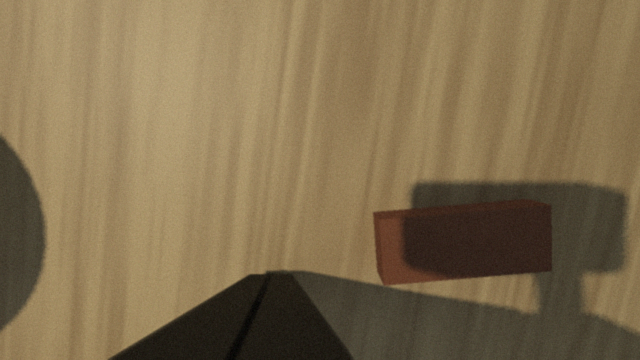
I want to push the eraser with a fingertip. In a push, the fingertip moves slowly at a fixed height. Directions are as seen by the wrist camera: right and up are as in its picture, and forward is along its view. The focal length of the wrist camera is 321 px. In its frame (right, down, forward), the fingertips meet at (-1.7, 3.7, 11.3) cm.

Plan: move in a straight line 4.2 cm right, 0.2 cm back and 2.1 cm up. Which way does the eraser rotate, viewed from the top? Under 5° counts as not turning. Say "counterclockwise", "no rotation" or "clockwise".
clockwise

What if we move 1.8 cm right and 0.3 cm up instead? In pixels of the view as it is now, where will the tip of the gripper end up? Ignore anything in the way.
(324, 278)
